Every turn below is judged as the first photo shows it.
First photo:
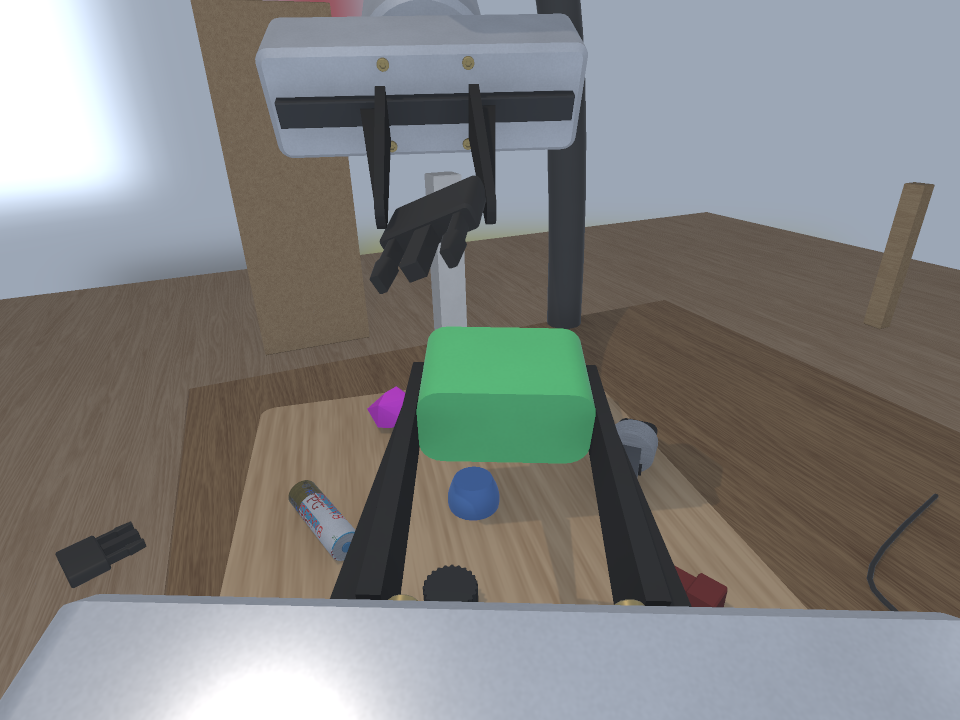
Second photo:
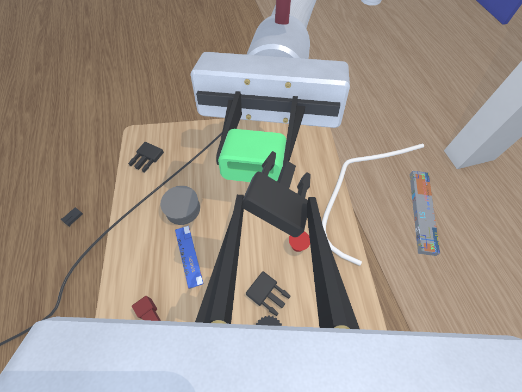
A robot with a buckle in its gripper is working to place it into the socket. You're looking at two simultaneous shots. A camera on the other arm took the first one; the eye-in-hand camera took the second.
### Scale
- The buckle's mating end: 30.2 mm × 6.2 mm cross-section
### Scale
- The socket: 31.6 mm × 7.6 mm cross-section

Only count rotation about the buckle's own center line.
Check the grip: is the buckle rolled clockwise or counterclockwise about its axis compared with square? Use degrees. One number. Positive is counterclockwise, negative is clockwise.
27
